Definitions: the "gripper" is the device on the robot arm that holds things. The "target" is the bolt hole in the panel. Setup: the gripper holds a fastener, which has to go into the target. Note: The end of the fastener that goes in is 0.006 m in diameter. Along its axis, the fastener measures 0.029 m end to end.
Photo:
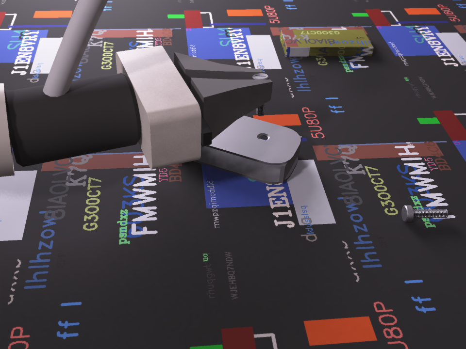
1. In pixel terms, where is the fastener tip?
(260, 114)
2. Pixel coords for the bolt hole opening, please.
(263, 136)
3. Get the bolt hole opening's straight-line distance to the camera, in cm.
42.5 cm
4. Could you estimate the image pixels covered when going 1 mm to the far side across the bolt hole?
0.8
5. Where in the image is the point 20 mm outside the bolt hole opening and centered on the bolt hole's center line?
(265, 114)
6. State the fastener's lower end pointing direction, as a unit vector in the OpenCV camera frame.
[0.03, 0.85, 0.53]
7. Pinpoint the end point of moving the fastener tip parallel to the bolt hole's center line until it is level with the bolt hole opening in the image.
(258, 137)
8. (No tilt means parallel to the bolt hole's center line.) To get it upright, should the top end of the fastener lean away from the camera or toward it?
toward
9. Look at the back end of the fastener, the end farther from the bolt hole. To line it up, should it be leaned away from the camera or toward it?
Toward it
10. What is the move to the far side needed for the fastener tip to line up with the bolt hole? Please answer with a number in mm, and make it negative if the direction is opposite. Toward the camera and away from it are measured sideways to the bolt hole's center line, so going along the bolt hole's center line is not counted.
+1.6
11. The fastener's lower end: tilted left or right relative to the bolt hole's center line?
Right
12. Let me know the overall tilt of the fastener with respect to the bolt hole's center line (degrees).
10°
